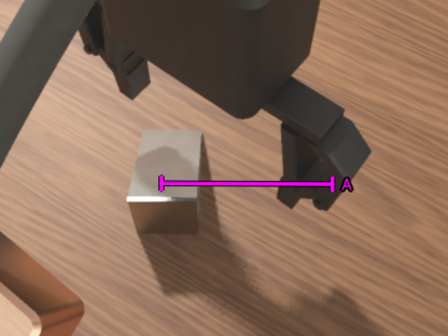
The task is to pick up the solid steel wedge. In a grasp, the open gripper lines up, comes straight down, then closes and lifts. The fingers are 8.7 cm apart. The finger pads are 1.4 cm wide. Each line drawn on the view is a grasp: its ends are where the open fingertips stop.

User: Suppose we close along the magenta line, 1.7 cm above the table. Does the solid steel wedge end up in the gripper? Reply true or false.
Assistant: false
